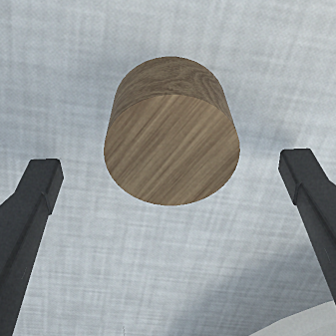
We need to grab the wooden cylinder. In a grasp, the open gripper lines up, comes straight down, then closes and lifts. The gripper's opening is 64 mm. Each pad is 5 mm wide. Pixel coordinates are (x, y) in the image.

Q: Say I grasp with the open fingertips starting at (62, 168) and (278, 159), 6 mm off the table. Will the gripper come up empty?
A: Yes
